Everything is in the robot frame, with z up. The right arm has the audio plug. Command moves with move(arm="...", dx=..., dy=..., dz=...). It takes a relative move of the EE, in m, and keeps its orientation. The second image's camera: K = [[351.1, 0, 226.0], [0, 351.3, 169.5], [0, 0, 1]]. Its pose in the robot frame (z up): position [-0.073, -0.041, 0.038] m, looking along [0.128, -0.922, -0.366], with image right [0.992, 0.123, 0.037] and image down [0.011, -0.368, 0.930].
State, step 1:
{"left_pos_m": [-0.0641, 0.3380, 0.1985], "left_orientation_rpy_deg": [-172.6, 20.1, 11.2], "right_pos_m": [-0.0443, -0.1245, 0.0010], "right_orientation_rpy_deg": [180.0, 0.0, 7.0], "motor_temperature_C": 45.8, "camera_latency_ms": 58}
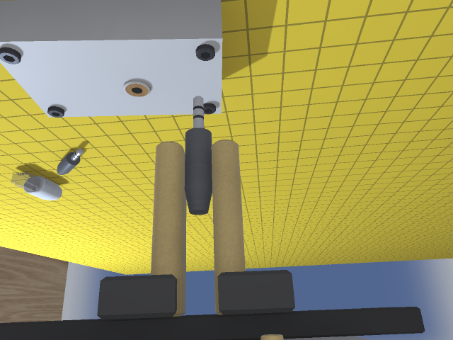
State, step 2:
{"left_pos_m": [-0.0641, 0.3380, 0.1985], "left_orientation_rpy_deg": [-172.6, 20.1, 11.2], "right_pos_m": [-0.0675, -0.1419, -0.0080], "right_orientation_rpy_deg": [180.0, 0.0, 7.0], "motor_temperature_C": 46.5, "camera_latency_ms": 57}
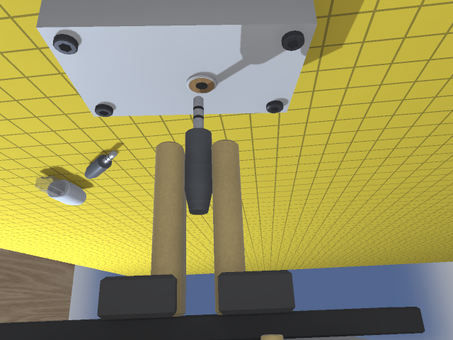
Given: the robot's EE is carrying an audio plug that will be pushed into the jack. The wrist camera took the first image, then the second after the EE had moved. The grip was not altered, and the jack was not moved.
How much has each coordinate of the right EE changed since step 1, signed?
[-0.0232, -0.0174, -0.0090]
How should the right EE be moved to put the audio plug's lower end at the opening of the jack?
move(arm="right", dx=0.0009, dy=0.0048, dz=-0.0016)
